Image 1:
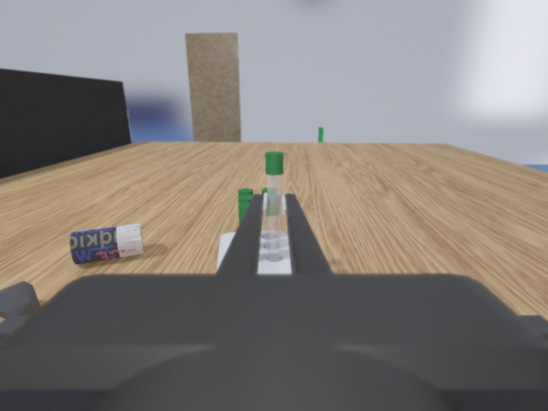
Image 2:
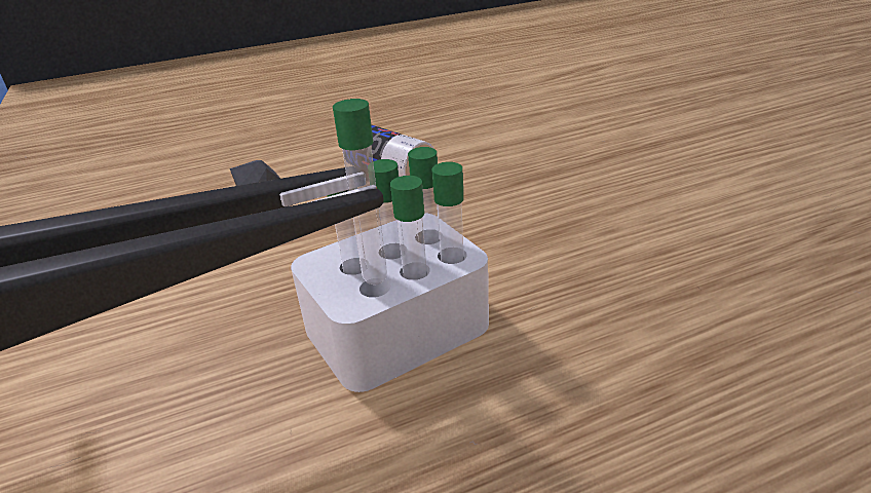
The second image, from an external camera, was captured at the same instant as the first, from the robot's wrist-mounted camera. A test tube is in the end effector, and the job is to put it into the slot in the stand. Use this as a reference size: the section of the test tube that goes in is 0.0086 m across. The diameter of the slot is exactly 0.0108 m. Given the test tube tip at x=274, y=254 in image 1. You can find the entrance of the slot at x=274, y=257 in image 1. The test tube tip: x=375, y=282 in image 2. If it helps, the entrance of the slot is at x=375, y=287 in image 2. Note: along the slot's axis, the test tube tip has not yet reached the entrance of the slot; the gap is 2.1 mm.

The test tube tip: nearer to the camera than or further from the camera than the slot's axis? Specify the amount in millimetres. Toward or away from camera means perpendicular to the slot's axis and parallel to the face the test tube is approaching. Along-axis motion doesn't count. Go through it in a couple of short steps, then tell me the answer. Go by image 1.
Image 1: bottom at x=274, y=254, slot at x=274, y=257
Image 2: bottom at x=375, y=282, slot at x=375, y=287
Let g be the gap along the axis, d the offset away from image 1's camera, and s the offset to the right in image 1
s ≈ 0.0 mm
In image 1 it looks 2.1 mm out along the axis: 0.88 g + 0.47 d = 2.1
In image 2 it looks 0.6 mm across the axis (right is positive): 0.96 d + 0.28 s = 0.6
Solving: g = 2.1 mm, d = 0.6 mm
So: further, 0.6 mm
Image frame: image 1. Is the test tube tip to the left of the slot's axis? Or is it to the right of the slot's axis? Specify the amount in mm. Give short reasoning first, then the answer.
Bottom at x=274, y=254, slot at x=274, y=257
Gap along the axis ≈ 2.1 mm
Pushed straight in, it lands at x=274, y=257
Its miss has a component of 0.0 px to the left
Scale that way ≈ 1.6 px/mm
Offset = 0.0 / 1.6 = 0.0 mm
So: 0.0 mm
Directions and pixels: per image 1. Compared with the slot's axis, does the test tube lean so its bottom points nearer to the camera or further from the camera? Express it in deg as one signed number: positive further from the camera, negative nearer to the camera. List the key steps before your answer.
If it were straight, the test tube would be seen about 62° from end-on
It's seen about 62° from end-on
Its rear end leans 62 - 62 = 0°
So: 0
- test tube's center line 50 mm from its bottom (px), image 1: x=274, y=175
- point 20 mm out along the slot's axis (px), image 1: x=274, y=228
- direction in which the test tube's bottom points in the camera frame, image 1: [0.00, 0.95, 0.32]
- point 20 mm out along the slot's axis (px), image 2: x=367, y=238
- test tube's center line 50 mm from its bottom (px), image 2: x=356, y=147
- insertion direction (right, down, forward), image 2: [0.06, 0.83, 0.55]
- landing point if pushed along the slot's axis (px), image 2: x=376, y=287
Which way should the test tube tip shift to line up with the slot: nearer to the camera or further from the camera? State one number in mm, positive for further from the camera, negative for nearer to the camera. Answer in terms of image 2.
-0.2
